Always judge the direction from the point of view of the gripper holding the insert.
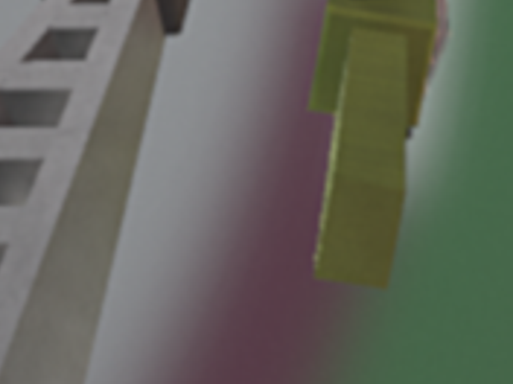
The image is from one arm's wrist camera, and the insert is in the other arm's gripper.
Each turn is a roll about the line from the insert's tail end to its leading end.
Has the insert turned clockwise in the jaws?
No

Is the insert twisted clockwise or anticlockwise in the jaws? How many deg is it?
Anticlockwise, 15.1°
